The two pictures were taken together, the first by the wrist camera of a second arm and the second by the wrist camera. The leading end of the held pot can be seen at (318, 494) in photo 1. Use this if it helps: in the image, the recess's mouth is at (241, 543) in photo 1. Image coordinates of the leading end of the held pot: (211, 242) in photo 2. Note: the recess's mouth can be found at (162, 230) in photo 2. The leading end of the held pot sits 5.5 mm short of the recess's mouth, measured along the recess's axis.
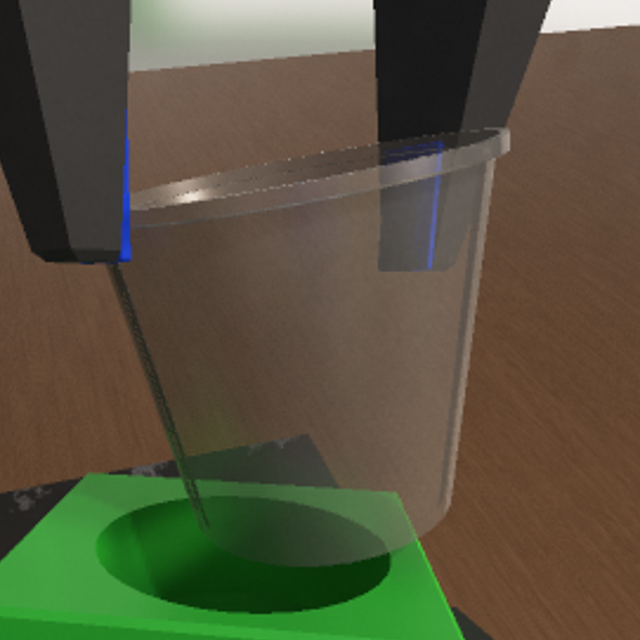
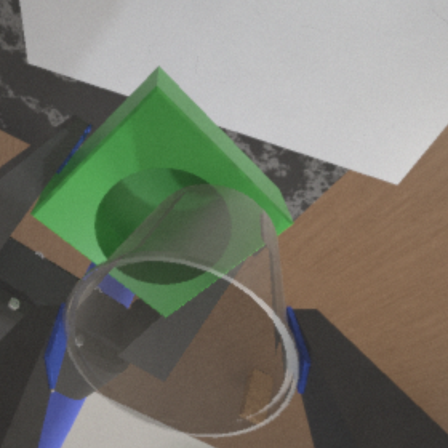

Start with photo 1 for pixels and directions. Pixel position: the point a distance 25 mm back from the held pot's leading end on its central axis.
(302, 353)
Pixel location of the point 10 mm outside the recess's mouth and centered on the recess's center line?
(244, 483)
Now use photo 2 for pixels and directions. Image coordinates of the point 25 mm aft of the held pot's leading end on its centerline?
(195, 289)
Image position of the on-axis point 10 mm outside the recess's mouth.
(162, 247)
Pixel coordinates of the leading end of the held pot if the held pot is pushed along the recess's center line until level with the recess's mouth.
(210, 233)
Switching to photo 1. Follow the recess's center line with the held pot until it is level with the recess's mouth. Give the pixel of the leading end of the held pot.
(316, 524)
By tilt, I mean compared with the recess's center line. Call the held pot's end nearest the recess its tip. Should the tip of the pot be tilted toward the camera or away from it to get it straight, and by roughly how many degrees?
Toward the camera, 11°
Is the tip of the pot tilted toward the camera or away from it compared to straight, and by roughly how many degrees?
Away from the camera, 11°
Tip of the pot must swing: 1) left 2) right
1
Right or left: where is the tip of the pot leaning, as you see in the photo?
right
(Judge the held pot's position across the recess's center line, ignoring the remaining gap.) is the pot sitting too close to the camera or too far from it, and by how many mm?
too far from the camera, 10.7 mm
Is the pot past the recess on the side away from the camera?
Yes
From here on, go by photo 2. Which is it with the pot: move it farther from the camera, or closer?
Move it closer to the camera, 2.3 mm.
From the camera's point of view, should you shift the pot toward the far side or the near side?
The near side
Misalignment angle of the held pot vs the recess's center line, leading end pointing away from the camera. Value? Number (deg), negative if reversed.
1
